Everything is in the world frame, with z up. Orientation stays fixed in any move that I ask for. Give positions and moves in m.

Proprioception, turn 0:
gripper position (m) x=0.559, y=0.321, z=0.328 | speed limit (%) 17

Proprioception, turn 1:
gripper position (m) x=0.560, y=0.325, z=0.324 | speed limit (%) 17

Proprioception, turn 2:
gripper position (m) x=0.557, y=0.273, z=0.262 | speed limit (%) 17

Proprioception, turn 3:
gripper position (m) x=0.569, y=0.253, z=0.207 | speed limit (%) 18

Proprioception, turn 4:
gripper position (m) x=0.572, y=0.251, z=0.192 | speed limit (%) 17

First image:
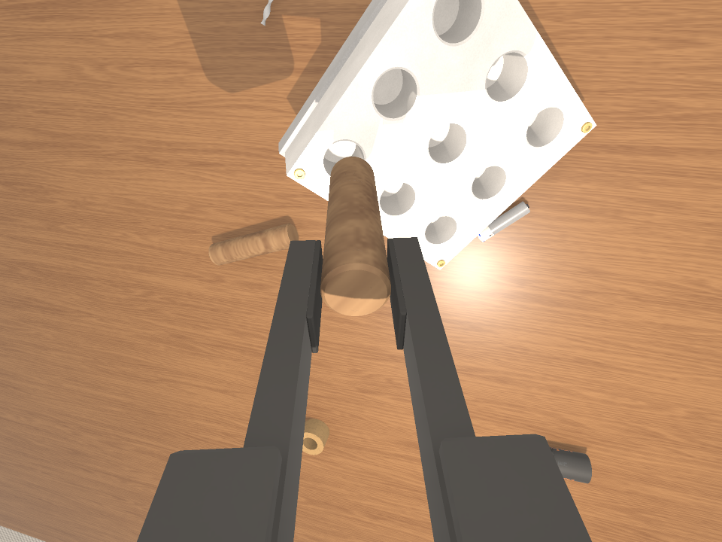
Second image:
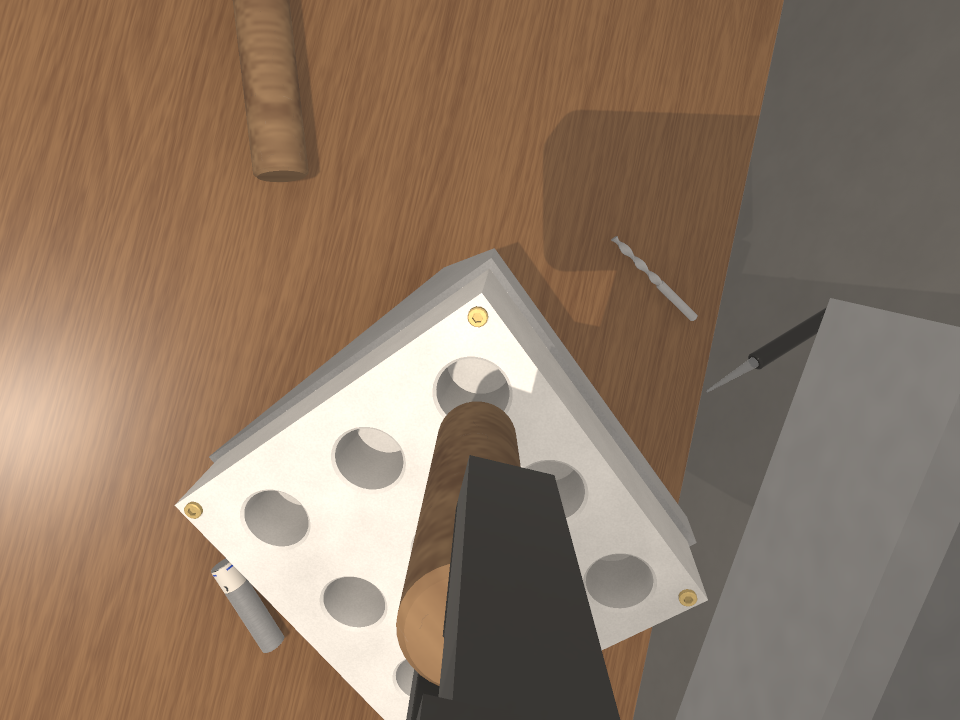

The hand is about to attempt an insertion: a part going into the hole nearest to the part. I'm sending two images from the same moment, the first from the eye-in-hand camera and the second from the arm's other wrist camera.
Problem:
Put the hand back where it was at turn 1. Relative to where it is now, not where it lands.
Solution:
x=-0.012, y=0.074, z=0.132
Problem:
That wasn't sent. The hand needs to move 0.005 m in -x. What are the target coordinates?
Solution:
x=0.567, y=0.251, z=0.192
